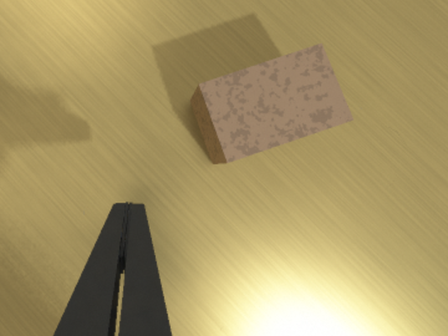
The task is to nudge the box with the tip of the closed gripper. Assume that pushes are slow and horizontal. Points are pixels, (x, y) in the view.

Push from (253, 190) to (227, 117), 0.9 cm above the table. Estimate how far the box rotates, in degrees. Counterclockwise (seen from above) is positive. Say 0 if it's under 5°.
-32
